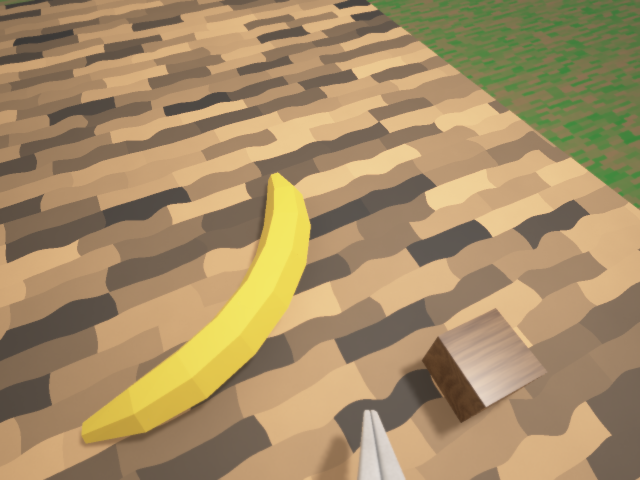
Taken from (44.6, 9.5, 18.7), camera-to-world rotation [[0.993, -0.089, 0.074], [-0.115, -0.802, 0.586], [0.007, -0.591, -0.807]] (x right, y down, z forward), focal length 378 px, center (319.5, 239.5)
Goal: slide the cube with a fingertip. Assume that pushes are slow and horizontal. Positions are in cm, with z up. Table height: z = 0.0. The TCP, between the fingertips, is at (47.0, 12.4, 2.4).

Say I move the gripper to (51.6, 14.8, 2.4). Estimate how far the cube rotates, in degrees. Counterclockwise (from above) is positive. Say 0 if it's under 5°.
-19

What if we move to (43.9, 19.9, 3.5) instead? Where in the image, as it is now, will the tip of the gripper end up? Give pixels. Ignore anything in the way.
(280, 254)
